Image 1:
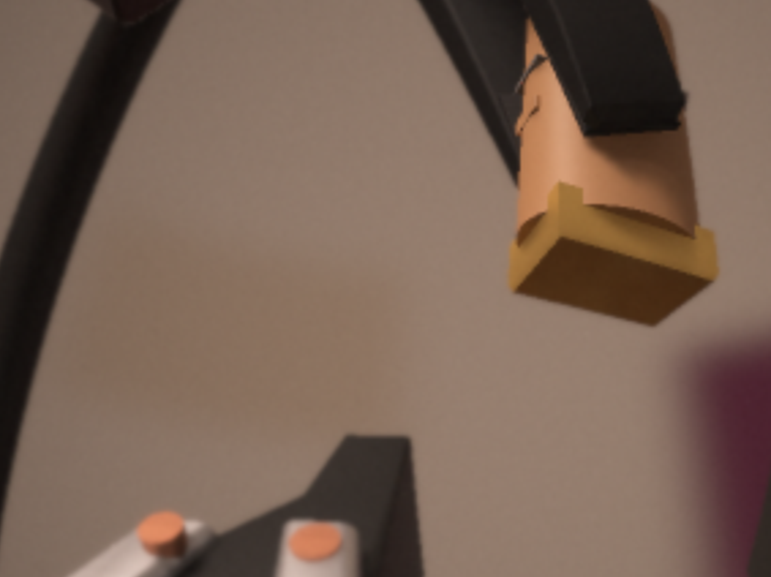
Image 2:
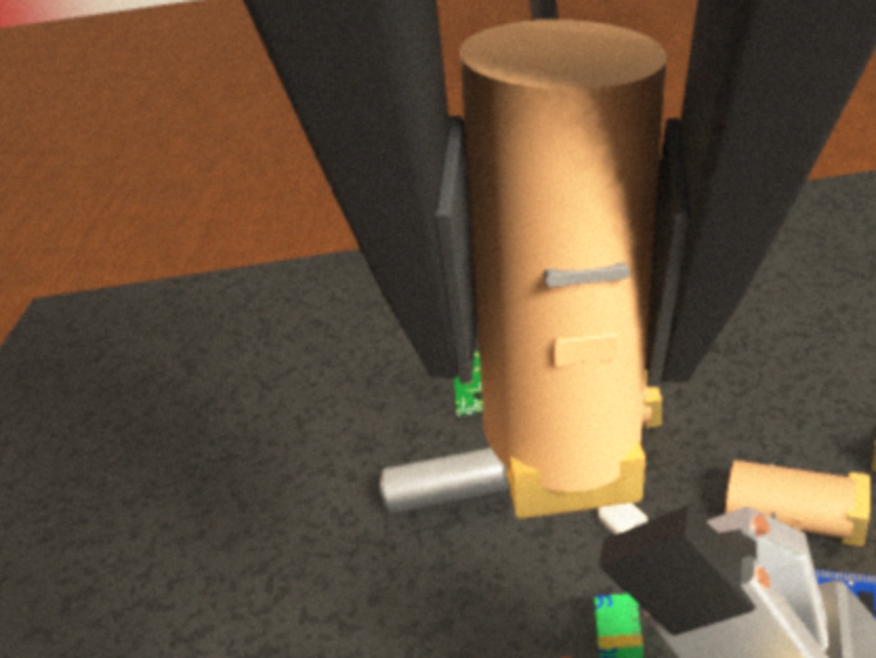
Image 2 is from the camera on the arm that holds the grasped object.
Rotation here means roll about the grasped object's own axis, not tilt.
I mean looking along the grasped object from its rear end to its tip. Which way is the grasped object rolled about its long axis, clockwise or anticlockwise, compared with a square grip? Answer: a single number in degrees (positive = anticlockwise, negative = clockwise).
12

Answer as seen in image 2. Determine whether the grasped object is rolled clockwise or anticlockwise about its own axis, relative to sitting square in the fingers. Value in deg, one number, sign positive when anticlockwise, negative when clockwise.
12

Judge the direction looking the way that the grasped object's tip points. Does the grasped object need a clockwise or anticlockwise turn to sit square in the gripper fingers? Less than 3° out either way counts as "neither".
clockwise
